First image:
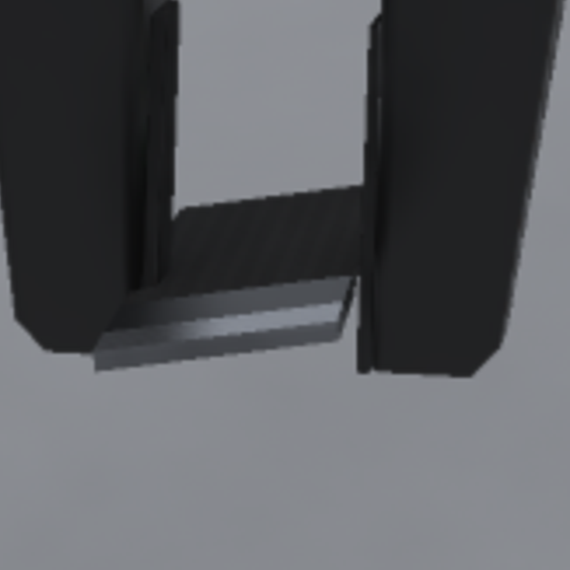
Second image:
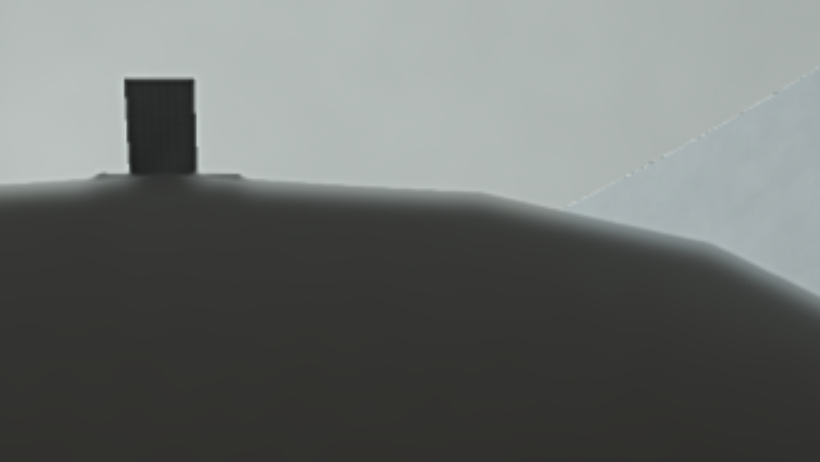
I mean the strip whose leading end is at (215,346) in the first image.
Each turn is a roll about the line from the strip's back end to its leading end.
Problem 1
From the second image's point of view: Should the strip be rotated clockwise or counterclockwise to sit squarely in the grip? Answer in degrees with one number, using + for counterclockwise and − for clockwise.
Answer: 10
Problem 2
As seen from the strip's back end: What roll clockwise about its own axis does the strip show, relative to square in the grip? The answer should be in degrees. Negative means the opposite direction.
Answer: 10
